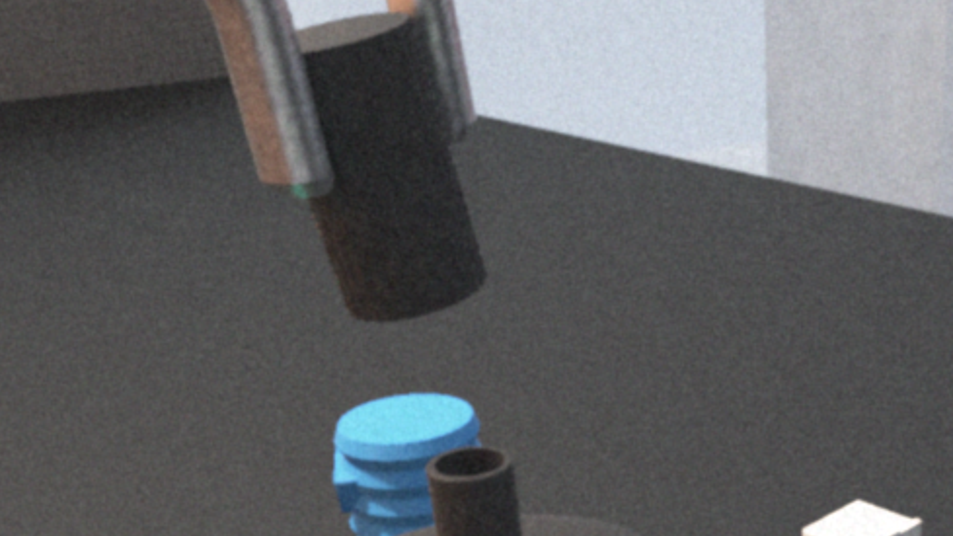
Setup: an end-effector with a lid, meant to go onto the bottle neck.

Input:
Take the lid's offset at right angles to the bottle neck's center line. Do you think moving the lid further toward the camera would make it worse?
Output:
Yes
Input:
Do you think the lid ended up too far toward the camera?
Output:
Yes
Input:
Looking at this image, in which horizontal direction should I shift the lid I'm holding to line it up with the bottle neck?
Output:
To the right.
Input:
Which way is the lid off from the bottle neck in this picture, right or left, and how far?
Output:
Left, 3 mm
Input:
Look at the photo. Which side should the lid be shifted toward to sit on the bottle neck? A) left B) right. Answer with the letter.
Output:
B
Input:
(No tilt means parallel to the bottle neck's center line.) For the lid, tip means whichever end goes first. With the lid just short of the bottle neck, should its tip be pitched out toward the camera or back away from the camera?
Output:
Out toward the camera
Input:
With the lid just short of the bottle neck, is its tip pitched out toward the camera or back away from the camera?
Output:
Back away from the camera
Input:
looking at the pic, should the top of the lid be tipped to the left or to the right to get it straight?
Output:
right
